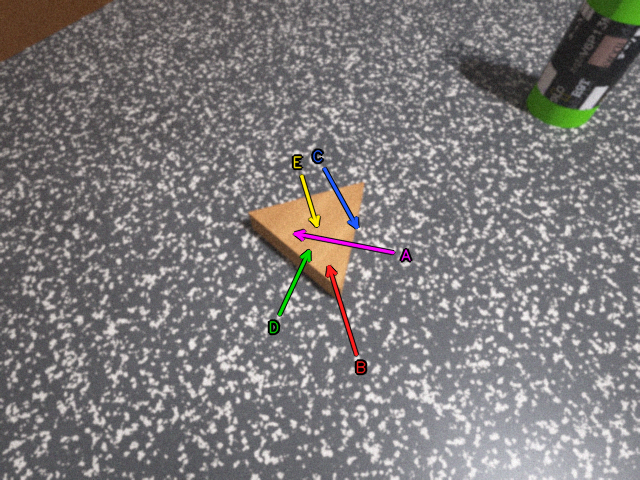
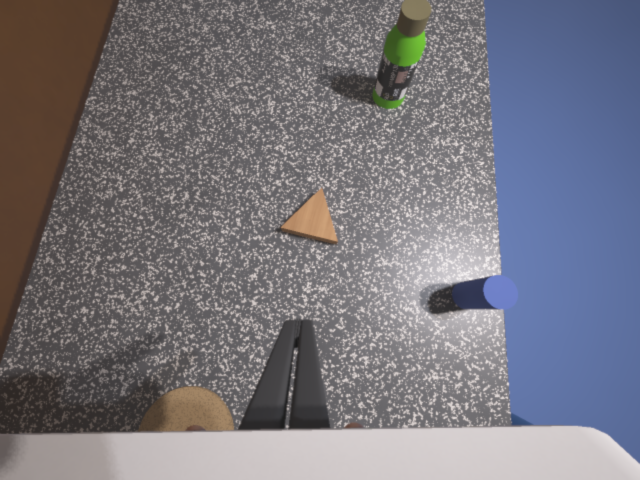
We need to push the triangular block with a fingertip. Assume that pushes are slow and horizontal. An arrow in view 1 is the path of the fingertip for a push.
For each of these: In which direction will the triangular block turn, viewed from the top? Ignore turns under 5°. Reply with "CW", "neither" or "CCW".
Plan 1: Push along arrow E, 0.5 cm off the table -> neither
